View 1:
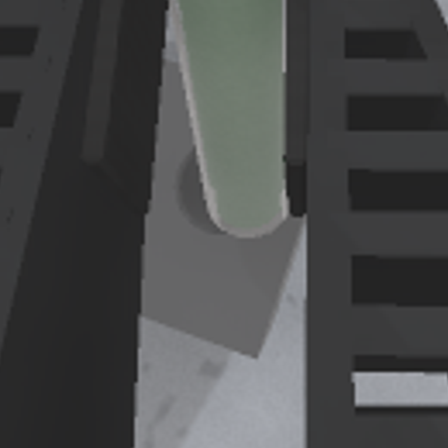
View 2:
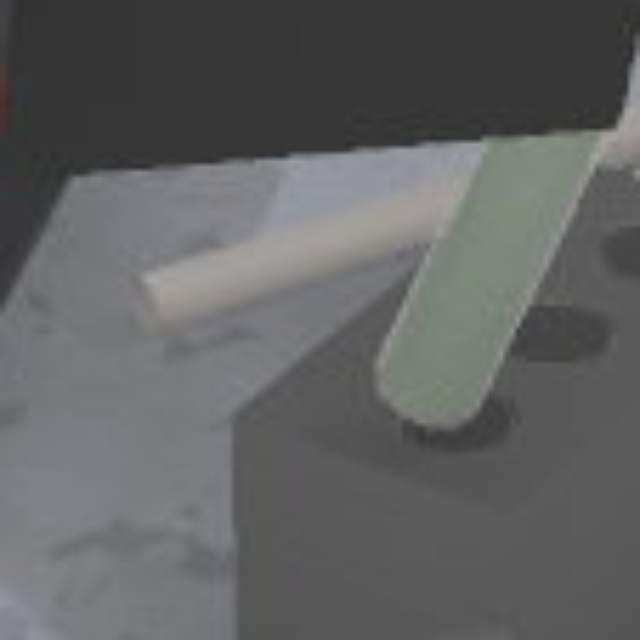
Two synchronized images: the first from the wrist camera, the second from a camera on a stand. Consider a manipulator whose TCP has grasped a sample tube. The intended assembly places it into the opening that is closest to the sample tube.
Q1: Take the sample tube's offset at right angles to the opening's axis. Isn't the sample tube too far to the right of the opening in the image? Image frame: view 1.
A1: Yes
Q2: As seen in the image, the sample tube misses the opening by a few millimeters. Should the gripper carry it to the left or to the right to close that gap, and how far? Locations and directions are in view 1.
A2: To the left, 4.0 mm
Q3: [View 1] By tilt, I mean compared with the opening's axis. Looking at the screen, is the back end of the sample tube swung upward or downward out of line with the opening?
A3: upward
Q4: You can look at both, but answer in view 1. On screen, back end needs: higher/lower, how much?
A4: Lower, 21.9°
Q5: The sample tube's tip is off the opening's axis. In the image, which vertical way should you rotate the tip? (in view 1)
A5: Up
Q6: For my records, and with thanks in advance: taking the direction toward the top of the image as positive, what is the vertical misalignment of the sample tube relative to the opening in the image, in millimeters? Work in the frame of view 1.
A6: -2.1 mm
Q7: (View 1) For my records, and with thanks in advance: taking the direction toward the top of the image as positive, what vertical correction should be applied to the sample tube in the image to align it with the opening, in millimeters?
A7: +2.1 mm
